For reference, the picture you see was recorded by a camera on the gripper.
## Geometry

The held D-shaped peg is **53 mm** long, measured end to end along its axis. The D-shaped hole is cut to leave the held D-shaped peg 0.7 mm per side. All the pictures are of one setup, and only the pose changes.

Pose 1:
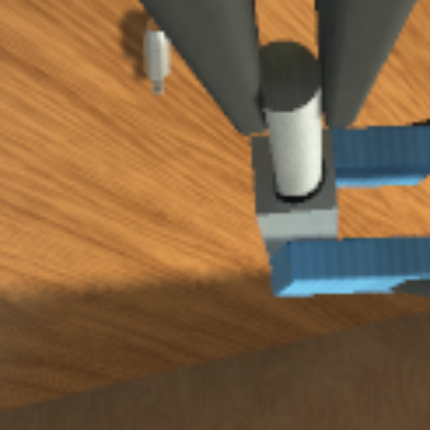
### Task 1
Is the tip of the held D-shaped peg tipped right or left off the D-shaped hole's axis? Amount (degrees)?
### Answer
0°
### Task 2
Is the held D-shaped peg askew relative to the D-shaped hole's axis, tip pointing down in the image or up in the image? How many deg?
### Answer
0°
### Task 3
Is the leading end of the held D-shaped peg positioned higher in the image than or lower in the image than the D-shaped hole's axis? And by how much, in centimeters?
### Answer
0.00 cm
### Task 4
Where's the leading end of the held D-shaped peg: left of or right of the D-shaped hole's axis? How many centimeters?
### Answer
0.00 cm
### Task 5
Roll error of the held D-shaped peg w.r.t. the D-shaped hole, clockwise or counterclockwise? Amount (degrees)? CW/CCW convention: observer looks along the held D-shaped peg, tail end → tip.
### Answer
0°
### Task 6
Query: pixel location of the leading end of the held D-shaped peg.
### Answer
(293, 168)
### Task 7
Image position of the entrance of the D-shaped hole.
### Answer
(293, 171)
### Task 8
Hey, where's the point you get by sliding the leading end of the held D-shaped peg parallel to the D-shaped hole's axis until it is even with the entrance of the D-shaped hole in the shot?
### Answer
(293, 171)

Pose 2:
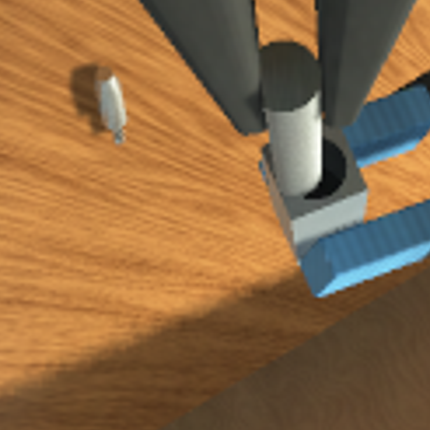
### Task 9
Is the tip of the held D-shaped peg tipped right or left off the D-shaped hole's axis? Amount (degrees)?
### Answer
0°
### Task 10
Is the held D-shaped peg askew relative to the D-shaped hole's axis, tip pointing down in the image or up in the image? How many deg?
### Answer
0°
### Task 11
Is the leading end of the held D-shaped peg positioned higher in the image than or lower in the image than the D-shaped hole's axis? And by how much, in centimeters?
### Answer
0.00 cm
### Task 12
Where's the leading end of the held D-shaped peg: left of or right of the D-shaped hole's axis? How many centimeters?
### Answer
0.36 cm left
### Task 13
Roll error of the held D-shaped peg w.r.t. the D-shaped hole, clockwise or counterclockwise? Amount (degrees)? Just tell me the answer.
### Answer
18° clockwise
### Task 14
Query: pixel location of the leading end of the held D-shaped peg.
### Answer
(293, 168)
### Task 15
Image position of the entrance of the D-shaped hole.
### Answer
(313, 167)
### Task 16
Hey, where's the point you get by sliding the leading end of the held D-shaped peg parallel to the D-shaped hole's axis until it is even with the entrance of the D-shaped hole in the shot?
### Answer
(293, 168)

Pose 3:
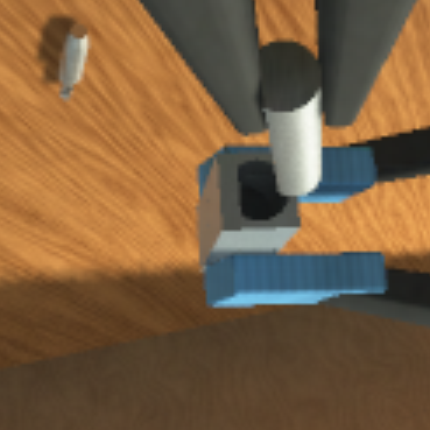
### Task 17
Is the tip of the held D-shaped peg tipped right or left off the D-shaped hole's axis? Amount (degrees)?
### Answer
10° right
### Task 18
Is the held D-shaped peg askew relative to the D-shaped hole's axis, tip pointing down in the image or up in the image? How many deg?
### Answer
0°
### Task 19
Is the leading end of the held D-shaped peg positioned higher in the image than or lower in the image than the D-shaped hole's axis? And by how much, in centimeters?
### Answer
0.15 cm higher
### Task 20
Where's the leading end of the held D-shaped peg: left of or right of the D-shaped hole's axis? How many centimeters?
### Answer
0.47 cm right
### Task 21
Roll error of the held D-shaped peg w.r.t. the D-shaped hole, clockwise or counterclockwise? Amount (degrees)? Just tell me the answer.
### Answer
0°
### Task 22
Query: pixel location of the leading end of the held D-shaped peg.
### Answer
(293, 168)
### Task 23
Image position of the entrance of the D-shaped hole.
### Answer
(258, 190)
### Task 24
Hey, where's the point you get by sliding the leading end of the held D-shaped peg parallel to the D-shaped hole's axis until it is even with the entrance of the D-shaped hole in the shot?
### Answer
(283, 183)

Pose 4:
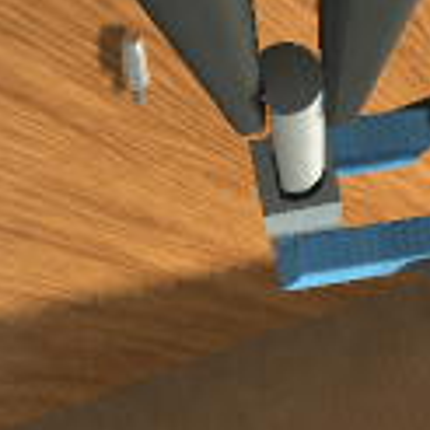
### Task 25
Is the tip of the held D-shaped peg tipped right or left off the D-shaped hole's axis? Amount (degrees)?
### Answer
0°
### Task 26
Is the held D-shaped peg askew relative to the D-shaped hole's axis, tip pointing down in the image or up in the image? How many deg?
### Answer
0°
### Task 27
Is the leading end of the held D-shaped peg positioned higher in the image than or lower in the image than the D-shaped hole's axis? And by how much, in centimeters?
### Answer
0.04 cm lower
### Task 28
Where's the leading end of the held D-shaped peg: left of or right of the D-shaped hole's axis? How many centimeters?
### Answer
0.01 cm right
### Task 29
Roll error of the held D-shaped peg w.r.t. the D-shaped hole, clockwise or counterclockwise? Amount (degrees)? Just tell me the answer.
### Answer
0°
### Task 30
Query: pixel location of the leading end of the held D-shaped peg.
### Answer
(294, 163)
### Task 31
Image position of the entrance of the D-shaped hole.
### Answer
(294, 170)
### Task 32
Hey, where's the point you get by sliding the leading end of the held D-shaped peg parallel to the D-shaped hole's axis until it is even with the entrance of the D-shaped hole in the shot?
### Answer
(294, 172)

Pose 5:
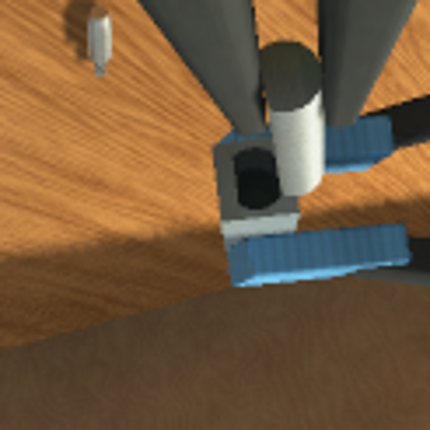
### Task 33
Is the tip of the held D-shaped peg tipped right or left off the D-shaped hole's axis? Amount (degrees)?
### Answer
4° right
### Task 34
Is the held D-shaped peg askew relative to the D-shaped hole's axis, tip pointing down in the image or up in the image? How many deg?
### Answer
4° down
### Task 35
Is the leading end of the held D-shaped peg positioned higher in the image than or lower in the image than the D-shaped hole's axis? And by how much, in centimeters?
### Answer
0.04 cm higher
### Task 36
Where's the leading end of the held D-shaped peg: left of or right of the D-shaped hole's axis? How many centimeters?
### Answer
0.68 cm right
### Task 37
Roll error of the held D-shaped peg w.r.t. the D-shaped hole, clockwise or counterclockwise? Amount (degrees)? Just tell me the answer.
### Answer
2° counterclockwise
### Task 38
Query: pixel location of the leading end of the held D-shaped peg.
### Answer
(294, 168)
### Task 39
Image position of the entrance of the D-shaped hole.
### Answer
(255, 178)
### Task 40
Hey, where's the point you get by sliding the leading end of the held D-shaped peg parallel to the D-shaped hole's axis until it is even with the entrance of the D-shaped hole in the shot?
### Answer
(292, 175)

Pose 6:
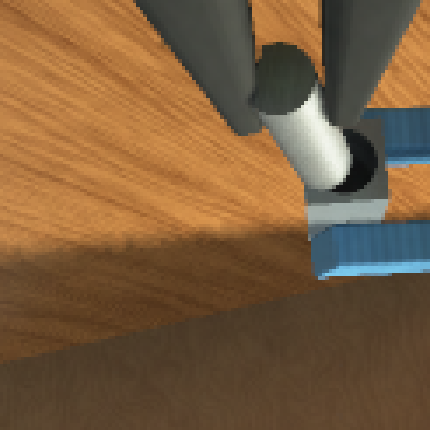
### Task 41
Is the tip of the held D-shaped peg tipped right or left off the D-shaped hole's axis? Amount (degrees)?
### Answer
7° right
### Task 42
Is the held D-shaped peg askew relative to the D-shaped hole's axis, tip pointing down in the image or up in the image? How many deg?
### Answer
2° down
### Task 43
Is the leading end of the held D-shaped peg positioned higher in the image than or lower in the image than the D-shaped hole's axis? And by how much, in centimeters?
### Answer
0.00 cm
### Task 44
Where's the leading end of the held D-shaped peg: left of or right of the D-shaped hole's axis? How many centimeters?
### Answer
0.39 cm left
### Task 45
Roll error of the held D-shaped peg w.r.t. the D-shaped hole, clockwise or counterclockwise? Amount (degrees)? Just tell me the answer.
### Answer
13° clockwise
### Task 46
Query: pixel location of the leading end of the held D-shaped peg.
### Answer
(322, 161)
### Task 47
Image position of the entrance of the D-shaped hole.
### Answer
(344, 161)
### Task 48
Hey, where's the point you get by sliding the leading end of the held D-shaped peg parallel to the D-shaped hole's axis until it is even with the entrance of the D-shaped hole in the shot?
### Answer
(322, 162)

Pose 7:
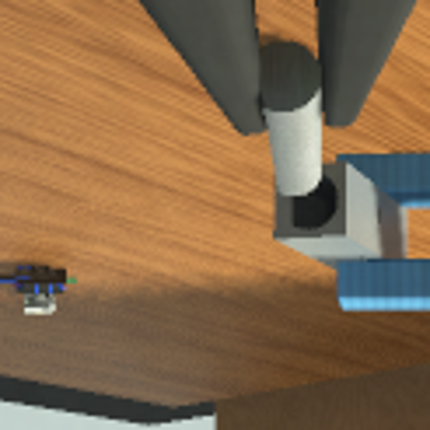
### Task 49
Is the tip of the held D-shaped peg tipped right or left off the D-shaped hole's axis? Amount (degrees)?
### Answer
17° left
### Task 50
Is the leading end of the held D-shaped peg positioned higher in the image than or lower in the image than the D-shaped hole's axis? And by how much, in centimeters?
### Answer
0.12 cm higher
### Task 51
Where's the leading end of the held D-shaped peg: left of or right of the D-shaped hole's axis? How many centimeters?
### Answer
0.40 cm right
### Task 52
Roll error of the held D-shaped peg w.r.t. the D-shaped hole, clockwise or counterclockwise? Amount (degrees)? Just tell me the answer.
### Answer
4° counterclockwise
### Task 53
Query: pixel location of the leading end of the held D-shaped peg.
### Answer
(293, 168)
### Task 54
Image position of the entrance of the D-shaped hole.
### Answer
(309, 200)
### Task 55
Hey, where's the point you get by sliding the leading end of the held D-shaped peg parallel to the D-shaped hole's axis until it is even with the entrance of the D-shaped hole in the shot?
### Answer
(328, 192)

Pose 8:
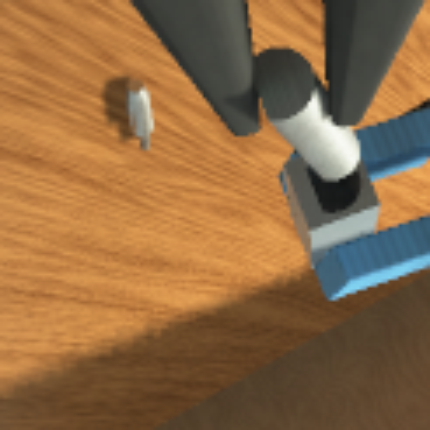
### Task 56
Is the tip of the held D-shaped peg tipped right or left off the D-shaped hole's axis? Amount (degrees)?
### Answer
8° right
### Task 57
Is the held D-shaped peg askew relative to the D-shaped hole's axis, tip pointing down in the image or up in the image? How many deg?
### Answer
4° up
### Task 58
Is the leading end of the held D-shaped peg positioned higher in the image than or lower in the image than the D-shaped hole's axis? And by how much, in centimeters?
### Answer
0.05 cm higher
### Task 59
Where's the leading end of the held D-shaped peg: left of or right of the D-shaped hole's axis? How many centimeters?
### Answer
0.02 cm left
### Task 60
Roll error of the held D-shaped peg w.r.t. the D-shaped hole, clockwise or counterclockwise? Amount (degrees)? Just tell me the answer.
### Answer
2° clockwise
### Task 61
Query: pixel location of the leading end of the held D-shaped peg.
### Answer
(331, 151)
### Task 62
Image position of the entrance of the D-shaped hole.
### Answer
(331, 183)
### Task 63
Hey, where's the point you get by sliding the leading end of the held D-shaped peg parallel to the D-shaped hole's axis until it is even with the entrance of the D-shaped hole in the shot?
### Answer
(330, 180)
